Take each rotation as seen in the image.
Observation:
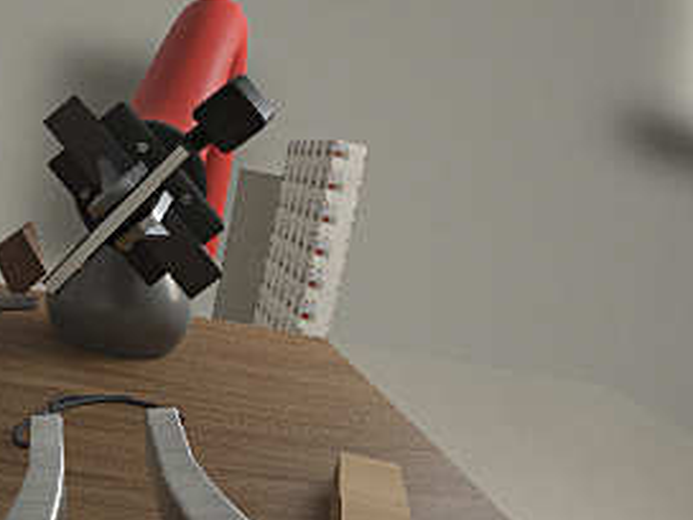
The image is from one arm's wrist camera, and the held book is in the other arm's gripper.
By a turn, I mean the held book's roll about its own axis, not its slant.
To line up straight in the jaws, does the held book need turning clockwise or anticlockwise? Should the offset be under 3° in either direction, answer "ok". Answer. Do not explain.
clockwise
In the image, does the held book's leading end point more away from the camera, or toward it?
toward
